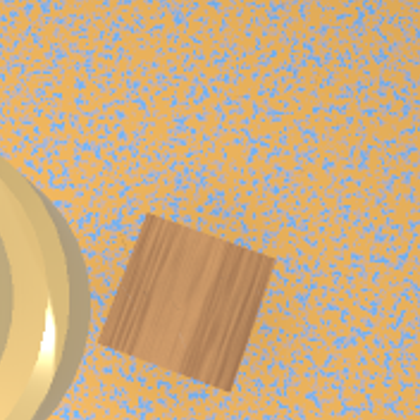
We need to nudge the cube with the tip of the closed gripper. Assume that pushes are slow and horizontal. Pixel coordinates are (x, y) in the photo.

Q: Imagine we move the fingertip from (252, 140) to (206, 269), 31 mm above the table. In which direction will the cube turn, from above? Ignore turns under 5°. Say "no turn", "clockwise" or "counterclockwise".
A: no turn
